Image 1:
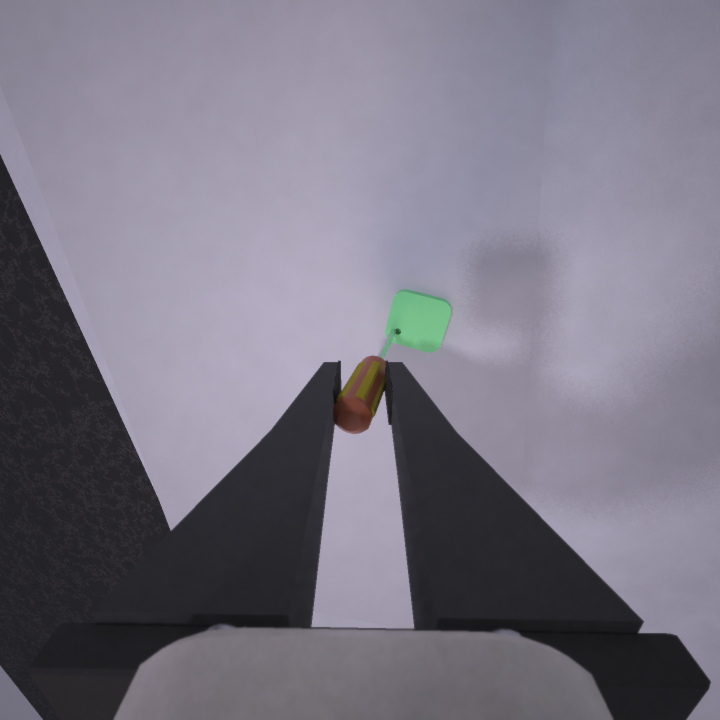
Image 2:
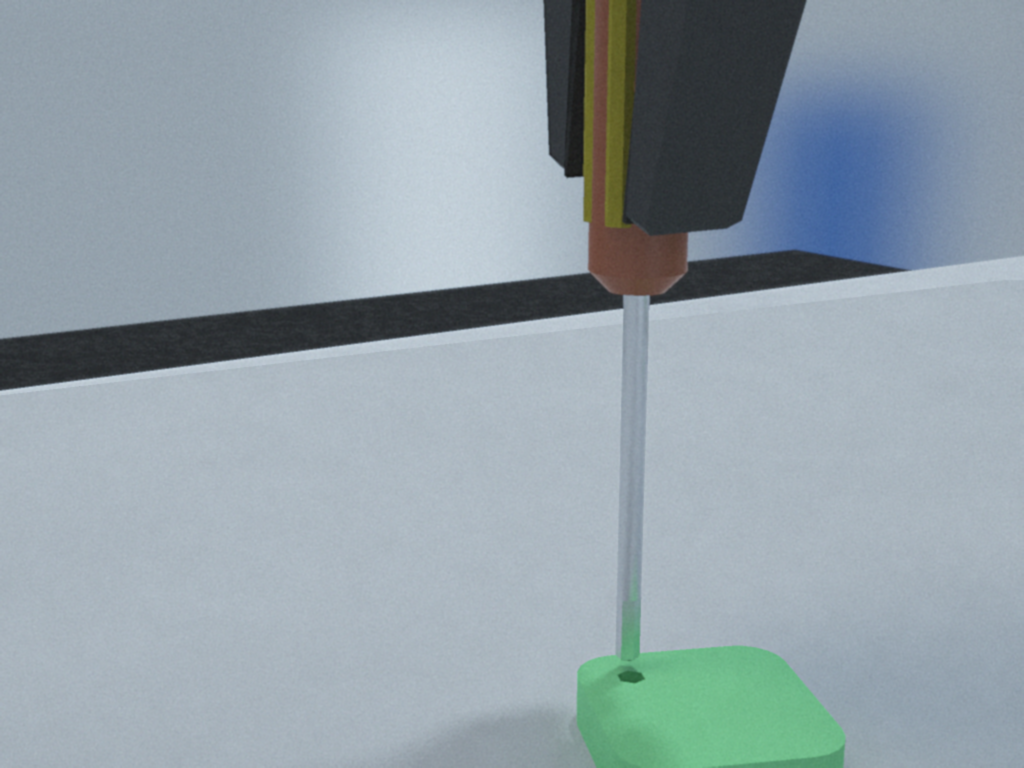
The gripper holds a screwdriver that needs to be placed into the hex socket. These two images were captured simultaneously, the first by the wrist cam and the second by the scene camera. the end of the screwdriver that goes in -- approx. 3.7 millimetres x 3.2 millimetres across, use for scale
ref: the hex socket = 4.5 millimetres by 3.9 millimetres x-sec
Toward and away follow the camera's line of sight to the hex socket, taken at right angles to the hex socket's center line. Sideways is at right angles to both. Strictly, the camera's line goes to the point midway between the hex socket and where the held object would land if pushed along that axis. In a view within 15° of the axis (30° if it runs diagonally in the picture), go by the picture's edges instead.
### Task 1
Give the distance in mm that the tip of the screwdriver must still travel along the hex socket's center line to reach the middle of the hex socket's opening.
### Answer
2.1 mm
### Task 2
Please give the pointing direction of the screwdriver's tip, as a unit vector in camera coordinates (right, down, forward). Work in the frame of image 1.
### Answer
[0.24, -0.35, 0.91]
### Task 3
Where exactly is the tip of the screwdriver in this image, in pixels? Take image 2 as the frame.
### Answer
[627, 656]
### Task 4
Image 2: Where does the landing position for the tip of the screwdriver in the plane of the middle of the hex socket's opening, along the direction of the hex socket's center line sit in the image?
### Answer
[627, 669]
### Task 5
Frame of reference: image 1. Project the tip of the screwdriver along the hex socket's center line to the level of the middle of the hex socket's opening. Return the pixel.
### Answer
[393, 330]
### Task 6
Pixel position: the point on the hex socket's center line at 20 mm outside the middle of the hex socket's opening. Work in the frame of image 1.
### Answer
[393, 342]
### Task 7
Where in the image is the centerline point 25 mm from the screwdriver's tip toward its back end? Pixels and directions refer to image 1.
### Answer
[386, 344]
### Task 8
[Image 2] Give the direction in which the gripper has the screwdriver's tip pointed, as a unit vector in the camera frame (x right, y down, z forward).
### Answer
[0.00, 0.97, 0.25]
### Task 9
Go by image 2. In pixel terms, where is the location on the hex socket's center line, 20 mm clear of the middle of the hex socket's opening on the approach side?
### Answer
[634, 554]
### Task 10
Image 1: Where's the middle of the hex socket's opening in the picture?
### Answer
[397, 331]
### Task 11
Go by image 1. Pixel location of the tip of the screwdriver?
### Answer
[393, 331]
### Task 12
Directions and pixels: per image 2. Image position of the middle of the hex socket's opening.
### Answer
[631, 677]
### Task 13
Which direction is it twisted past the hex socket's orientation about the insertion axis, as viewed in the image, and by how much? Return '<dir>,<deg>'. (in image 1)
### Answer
counterclockwise,13
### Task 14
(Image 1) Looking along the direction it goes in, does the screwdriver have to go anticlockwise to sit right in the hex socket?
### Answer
No
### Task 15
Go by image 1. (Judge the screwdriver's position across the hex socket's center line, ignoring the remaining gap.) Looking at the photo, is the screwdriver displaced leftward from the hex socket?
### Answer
Yes
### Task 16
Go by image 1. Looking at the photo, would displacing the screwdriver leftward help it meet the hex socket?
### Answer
No
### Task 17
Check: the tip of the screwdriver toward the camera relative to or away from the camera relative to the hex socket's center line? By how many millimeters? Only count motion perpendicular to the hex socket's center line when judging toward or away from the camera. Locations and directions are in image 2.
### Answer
2.6 mm away
